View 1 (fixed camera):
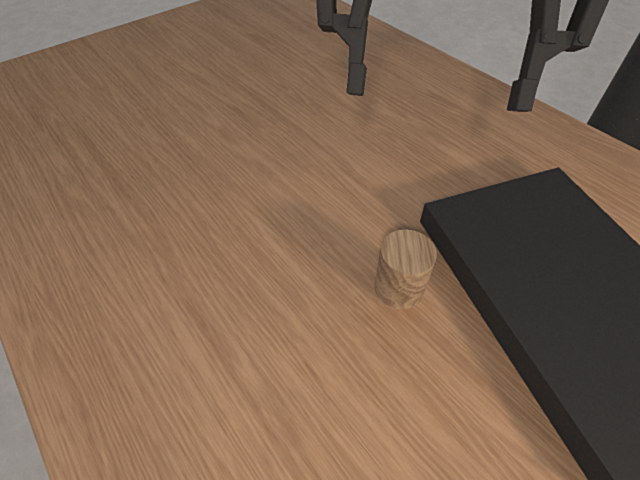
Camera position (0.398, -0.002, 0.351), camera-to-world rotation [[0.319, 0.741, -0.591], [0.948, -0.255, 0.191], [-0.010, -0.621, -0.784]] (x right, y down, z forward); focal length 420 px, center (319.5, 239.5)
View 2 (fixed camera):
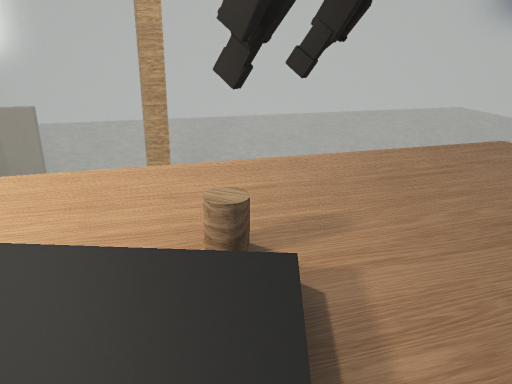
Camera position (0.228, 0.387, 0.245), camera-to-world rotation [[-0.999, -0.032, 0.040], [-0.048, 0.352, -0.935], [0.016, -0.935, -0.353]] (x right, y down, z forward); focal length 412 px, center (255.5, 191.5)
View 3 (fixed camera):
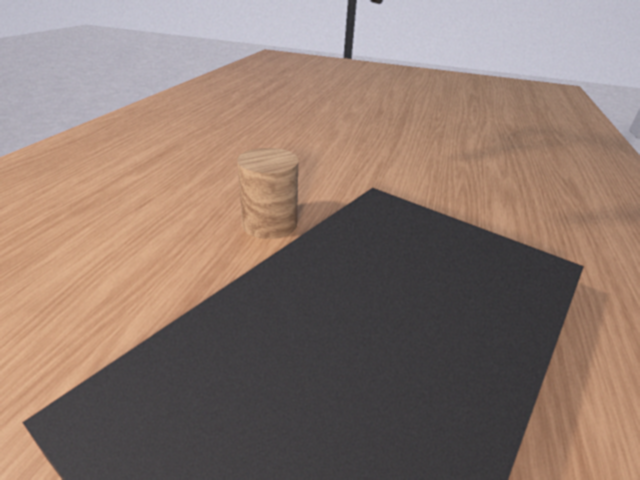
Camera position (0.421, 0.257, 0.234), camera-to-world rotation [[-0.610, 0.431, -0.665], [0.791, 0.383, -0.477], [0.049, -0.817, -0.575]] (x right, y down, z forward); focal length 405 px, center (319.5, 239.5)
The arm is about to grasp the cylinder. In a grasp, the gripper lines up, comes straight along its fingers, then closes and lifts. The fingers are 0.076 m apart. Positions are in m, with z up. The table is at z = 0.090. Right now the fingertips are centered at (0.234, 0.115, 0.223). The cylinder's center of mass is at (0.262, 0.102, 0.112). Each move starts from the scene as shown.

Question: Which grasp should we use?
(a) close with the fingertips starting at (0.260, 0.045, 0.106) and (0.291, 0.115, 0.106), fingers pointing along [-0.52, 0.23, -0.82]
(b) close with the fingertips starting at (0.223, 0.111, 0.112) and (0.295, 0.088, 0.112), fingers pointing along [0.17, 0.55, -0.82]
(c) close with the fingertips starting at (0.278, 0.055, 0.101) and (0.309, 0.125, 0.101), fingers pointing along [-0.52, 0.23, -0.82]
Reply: (b)

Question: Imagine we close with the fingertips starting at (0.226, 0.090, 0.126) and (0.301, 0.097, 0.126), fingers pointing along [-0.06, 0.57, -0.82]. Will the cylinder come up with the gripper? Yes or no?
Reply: Yes

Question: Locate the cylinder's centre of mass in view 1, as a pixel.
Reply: (403, 270)

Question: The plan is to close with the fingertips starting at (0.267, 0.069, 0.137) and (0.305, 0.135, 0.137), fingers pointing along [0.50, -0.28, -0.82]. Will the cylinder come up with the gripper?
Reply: No.

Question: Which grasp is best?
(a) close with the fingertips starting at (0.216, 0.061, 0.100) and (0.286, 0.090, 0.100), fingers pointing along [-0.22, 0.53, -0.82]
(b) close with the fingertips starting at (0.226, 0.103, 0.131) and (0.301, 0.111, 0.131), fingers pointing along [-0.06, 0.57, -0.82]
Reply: (b)

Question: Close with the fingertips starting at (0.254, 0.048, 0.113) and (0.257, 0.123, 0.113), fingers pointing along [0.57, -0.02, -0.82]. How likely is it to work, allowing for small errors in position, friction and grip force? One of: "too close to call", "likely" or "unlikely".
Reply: likely

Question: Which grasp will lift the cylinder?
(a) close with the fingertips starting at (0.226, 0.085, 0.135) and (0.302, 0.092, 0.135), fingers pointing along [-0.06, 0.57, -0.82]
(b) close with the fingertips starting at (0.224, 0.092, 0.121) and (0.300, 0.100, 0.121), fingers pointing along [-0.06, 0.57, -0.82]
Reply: (b)

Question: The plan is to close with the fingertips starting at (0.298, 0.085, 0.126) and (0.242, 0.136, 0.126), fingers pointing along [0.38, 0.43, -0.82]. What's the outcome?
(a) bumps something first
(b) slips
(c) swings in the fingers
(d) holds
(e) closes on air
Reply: d

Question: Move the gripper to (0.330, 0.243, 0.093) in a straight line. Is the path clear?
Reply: No.

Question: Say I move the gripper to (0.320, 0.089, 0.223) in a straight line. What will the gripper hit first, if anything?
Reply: Nothing

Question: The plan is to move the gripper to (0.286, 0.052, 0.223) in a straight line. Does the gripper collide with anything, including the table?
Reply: No.

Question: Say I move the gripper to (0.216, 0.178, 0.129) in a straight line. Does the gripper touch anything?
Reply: No.
